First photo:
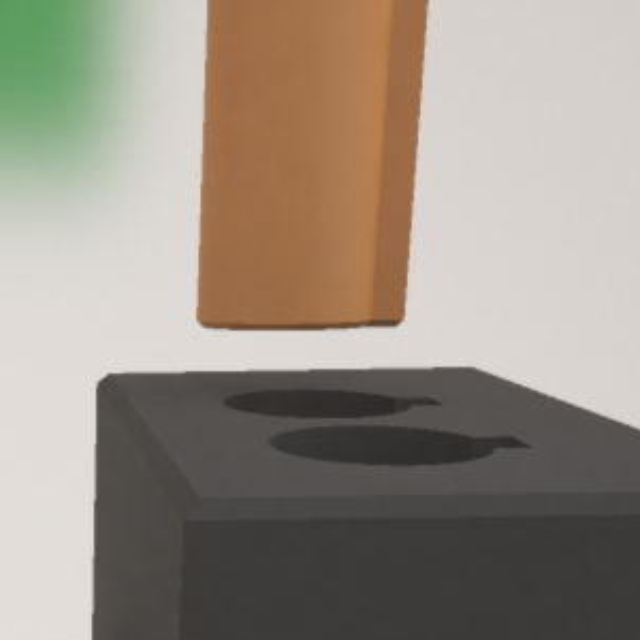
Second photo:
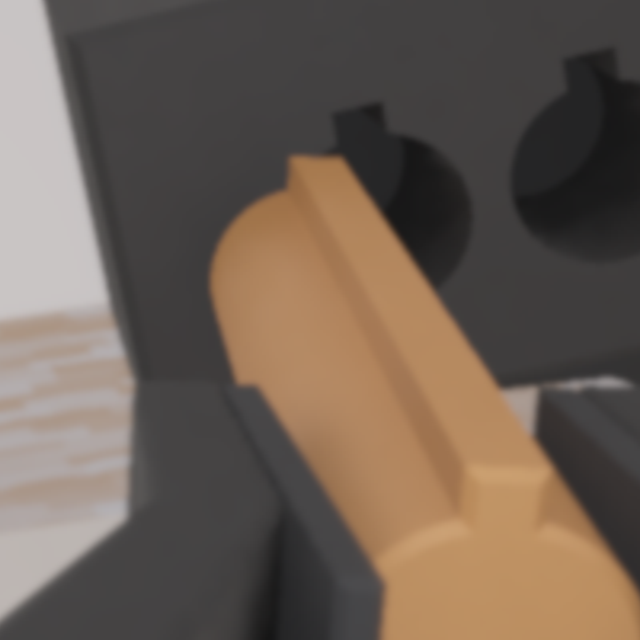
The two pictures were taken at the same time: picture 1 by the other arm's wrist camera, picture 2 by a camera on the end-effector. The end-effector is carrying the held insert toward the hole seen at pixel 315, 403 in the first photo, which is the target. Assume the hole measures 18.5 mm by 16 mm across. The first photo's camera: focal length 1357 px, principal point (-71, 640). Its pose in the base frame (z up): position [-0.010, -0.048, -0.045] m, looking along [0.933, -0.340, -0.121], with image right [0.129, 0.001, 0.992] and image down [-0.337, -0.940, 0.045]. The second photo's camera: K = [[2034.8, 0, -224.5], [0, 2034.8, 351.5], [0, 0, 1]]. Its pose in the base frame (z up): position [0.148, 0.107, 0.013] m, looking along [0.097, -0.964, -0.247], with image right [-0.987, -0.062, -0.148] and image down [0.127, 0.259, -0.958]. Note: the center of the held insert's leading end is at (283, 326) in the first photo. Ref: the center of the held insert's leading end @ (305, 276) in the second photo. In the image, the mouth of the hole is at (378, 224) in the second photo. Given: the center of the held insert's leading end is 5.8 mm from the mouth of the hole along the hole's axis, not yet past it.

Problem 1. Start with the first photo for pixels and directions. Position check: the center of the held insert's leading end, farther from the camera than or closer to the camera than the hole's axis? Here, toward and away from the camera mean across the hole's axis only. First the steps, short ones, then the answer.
The first photo: leading end at (283, 326), hole at (315, 403)
The second photo: leading end at (305, 276), hole at (378, 224)
Let g be the gap along the axis, d the offset away from the first photo's camera, and s the offset to the right in the first photo
s ≈ -3.2 mm
In the first photo it looks 6.8 mm out along the axis: 0.99 g + 0.15 d = 6.8
In the second photo it looks -7.3 mm across the axis (right is positive): -0.72 d + 0.69 s = -7.3
Solving: g = 5.8 mm, d = 7.1 mm
Answer: Farther
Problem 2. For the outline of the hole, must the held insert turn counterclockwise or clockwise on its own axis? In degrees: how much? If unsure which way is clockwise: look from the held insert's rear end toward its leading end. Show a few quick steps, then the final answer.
Across its leading end, its midline runs from (189, 326) to (380, 326)
Matched to the hole, that would run from (190, 328) to (376, 324)
So it's rolled about 14° clockwise
Answer: 14 deg counterclockwise
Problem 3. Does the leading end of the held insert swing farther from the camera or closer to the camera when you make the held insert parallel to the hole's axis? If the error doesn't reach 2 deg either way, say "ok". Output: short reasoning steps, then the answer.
If it were straight, the held insert would be seen about 84° from end-on
It's seen about 87° from end-on
Its rear end leans 87 - 84 = 3° farther from the camera, so its leading end points closer to the camera
Answer: Farther
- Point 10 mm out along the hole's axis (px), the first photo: (323, 285)
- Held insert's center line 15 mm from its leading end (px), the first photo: (292, 152)
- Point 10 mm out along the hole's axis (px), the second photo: (403, 251)
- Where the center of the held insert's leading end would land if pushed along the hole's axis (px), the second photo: (293, 260)
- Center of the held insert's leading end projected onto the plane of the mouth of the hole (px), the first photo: (279, 390)
